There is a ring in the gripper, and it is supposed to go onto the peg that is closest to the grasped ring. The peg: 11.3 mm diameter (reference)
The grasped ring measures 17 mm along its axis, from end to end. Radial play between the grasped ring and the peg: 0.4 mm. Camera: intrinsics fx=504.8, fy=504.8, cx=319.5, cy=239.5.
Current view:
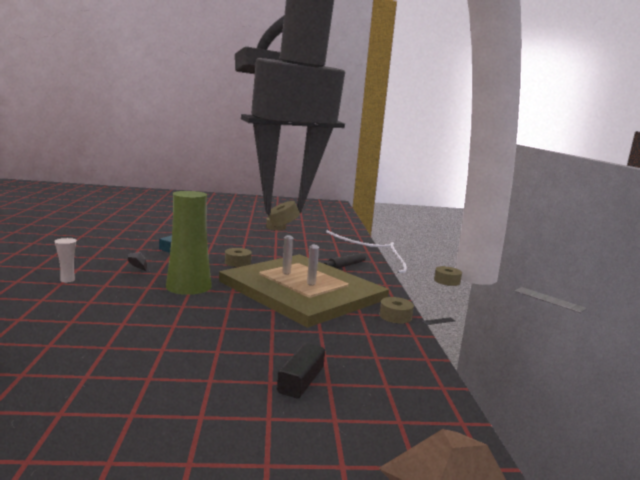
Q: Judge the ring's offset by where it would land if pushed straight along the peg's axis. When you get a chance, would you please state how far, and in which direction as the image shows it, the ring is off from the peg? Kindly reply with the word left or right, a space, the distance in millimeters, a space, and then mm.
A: left 4.7 mm
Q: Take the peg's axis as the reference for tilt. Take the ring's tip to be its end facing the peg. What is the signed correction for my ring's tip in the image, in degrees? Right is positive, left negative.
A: -26.9°
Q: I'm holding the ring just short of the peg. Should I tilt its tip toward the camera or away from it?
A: Toward the camera.
